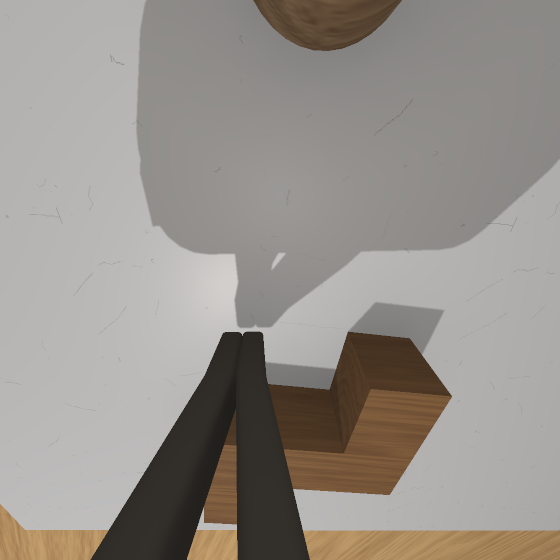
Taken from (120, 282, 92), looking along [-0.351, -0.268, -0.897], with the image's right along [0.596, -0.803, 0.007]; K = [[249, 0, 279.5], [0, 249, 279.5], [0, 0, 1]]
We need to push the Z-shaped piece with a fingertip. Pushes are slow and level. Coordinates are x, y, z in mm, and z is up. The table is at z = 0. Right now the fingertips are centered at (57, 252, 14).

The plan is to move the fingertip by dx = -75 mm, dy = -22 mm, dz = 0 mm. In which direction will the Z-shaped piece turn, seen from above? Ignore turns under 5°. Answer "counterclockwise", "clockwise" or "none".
counterclockwise

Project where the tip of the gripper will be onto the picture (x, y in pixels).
(201, 454)

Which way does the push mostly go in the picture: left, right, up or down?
down

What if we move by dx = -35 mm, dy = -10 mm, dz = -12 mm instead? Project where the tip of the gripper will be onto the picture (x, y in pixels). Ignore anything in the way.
(226, 383)

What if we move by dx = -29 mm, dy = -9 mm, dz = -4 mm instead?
(226, 388)
